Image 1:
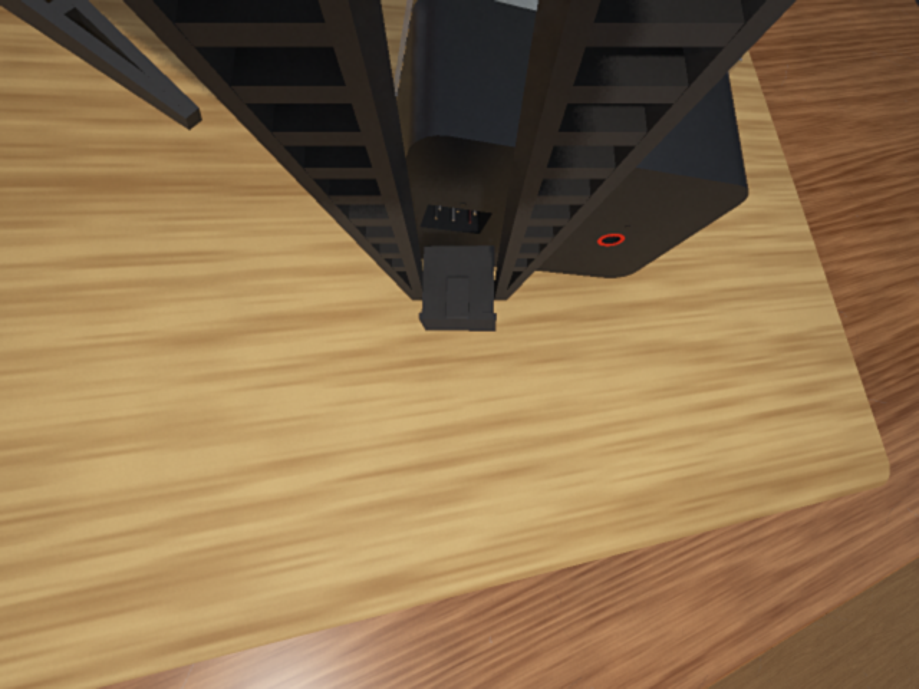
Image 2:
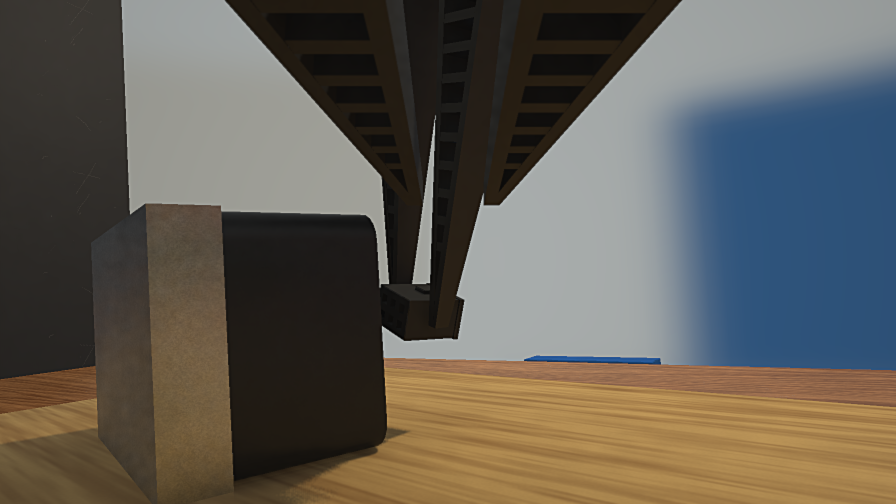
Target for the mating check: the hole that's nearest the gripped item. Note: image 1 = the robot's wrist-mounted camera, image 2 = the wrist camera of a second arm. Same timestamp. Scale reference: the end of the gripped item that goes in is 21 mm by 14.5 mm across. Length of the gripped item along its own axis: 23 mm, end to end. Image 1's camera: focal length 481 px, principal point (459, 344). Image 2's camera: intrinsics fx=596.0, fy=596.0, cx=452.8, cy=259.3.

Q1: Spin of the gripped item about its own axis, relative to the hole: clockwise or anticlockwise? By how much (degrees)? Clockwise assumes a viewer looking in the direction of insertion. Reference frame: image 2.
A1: anticlockwise, 17.7°
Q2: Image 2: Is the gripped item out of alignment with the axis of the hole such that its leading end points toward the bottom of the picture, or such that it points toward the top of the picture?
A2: up
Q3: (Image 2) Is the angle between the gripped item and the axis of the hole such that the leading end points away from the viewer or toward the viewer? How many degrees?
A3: away, 0.3°
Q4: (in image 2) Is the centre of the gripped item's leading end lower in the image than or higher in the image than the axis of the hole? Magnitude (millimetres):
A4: higher, 8.1 mm
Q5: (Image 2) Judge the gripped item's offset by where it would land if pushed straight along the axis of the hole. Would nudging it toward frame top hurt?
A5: Yes
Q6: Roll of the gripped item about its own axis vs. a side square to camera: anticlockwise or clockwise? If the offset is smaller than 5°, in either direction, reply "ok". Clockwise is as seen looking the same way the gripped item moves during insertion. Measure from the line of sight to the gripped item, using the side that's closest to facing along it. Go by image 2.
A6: anticlockwise
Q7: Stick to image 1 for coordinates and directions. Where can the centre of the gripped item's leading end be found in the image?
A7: (460, 254)
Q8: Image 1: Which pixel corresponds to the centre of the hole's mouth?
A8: (455, 220)
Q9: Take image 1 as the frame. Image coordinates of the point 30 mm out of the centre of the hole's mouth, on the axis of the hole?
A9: (455, 304)
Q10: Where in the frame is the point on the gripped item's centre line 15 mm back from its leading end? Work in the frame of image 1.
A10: (459, 300)
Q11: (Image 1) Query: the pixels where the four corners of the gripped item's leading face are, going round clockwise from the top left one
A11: (424, 245), (494, 245), (494, 263), (430, 263)
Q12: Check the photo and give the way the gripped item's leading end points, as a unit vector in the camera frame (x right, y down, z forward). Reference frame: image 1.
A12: [0.02, -0.98, 0.20]
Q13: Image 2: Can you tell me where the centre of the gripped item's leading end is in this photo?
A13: (391, 311)
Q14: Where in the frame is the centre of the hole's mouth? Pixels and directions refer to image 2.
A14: (350, 339)
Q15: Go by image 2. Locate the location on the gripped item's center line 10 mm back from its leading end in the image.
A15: (415, 310)
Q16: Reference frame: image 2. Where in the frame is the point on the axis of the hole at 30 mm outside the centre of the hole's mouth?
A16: (424, 331)
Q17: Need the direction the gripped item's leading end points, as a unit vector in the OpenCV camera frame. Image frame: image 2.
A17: [-0.80, -0.03, -0.60]
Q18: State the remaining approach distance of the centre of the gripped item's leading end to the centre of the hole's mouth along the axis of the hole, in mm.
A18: 16.4 mm
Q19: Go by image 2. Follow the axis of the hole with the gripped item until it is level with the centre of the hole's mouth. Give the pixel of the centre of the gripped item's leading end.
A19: (350, 315)
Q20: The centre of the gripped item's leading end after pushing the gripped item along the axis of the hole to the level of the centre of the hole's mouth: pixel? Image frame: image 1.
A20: (460, 207)
